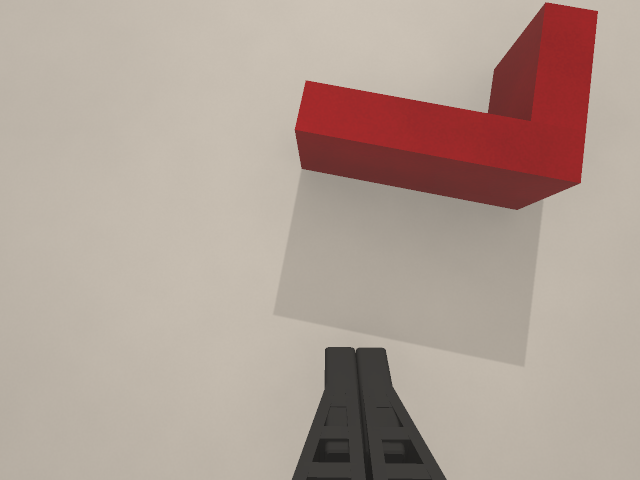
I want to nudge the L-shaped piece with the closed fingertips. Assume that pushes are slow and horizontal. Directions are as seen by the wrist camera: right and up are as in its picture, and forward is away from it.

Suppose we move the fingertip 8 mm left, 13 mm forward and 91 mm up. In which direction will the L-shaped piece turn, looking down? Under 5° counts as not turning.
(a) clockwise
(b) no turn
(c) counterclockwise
a
